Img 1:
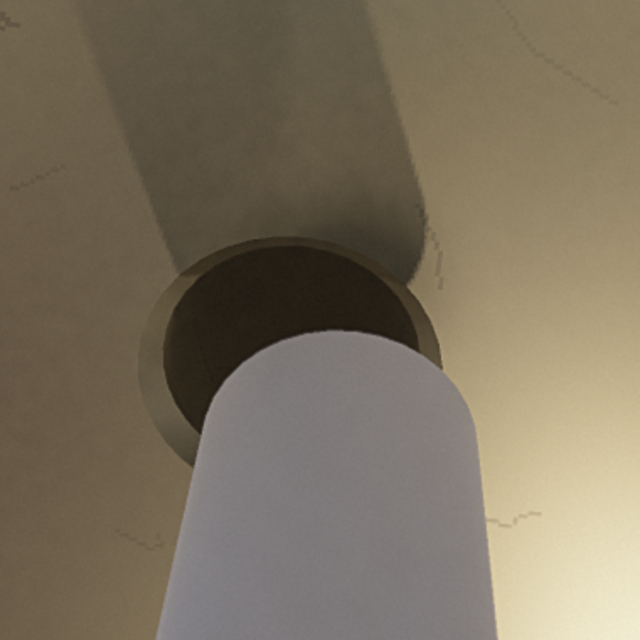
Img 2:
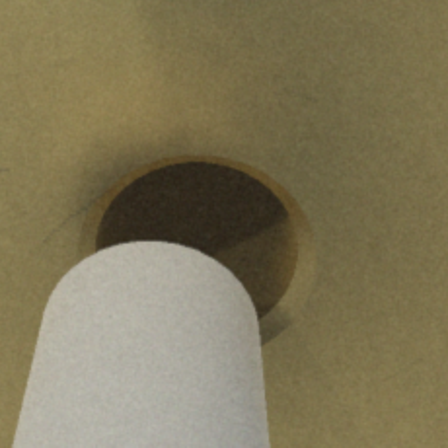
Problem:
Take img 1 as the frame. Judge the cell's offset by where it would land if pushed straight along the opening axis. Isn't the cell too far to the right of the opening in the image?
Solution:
Yes
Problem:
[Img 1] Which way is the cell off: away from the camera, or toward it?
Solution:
toward
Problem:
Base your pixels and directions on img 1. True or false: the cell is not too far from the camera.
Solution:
True
